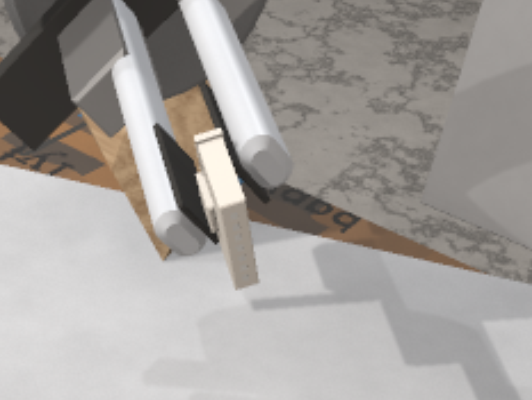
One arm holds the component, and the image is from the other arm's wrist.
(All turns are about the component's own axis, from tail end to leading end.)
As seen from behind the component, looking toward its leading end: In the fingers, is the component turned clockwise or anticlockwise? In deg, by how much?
Anticlockwise, 27°
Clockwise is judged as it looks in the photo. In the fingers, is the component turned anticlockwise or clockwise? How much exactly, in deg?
Clockwise, 27°
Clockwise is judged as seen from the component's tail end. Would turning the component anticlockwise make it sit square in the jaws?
No
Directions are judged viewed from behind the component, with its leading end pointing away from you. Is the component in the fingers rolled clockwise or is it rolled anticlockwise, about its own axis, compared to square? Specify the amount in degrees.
Anticlockwise, 27°
